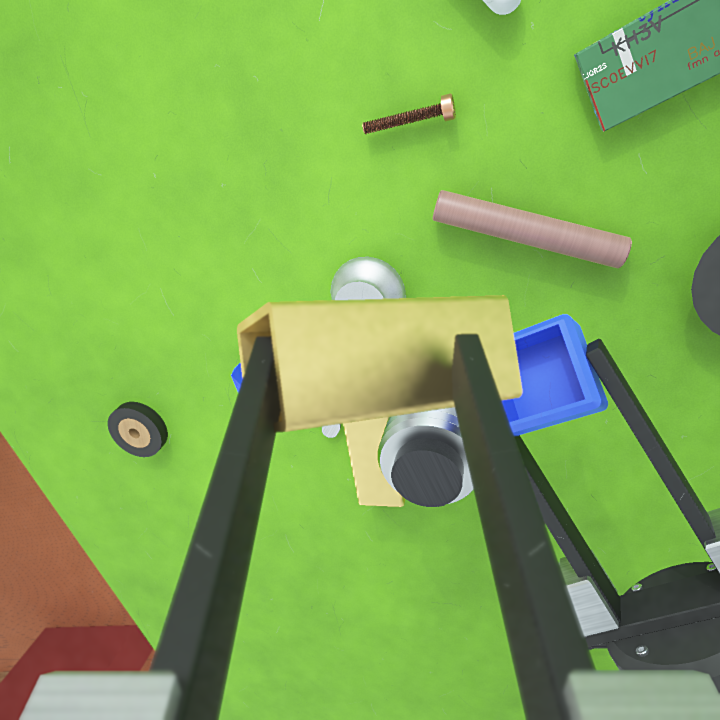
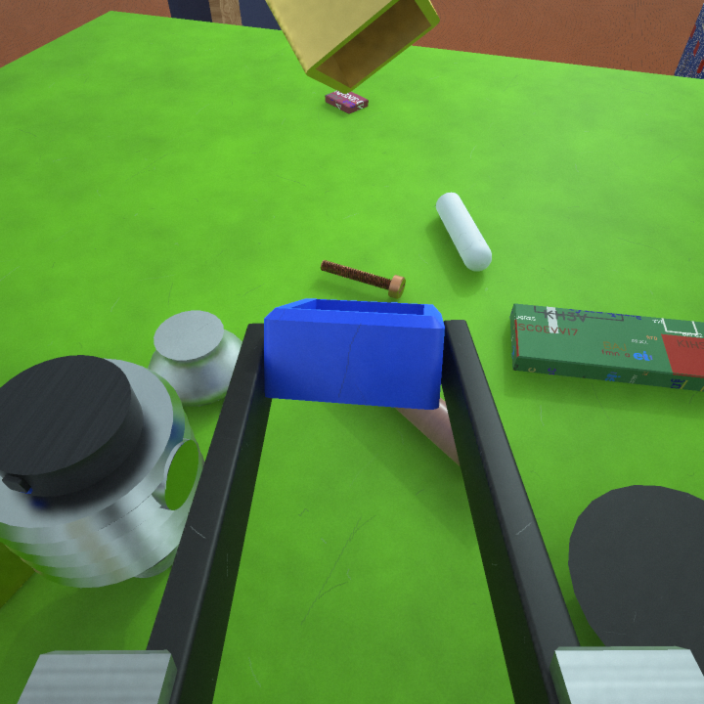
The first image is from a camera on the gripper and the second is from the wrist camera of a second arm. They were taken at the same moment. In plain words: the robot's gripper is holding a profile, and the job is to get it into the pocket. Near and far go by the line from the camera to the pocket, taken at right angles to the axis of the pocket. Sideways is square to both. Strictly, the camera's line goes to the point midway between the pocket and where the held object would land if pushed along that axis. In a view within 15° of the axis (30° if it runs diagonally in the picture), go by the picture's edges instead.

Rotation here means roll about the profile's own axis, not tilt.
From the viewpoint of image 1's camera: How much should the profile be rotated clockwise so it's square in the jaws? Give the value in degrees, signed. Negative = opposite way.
15
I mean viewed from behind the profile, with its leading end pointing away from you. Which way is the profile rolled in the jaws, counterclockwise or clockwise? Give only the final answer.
Counterclockwise
